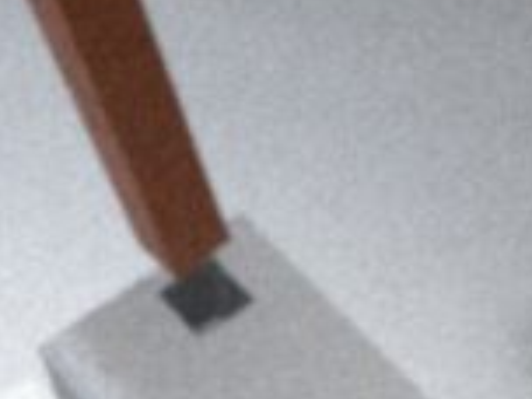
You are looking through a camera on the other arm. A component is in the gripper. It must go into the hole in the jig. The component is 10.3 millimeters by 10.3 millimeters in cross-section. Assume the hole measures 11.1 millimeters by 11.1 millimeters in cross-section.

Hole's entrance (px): (206, 296)
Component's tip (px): (185, 243)
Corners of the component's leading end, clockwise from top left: (139, 247), (192, 209), (231, 239), (177, 279)
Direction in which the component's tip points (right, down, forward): [0.25, 0.59, 0.77]
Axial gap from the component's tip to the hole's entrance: 9.8 mm
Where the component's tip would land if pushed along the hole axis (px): (189, 280)
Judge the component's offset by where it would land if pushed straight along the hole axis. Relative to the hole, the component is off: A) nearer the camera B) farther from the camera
B
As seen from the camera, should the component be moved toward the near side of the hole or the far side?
near
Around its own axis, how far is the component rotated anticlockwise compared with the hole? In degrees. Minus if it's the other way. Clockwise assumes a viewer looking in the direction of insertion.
1
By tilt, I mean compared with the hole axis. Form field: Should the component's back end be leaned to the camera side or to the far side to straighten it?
The back end should be leaned 11° to the camera side.
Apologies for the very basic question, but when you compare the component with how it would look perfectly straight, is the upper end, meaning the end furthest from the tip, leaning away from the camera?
Yes
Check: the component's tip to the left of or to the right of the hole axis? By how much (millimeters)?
Left, 2.3 mm
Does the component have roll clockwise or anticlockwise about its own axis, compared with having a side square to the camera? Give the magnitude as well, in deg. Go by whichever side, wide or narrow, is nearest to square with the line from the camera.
Anticlockwise, 20 deg
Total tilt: 16 deg
